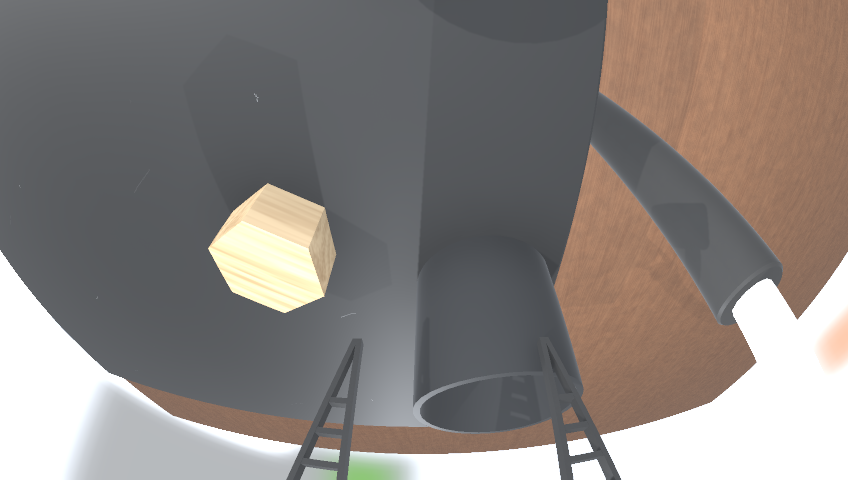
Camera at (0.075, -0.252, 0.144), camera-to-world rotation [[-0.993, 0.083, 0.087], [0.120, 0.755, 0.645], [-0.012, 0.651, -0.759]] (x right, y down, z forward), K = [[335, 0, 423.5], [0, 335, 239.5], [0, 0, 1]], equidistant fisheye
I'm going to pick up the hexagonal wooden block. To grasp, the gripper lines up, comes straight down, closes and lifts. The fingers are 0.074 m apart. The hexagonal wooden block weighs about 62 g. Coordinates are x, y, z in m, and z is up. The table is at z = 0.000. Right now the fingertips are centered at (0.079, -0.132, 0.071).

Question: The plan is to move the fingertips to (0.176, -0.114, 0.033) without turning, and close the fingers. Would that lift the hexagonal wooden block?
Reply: No.

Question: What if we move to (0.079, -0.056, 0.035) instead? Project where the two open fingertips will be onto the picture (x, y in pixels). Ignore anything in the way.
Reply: (399, 356) and (511, 355)

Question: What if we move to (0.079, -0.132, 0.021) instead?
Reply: (375, 259) and (517, 259)
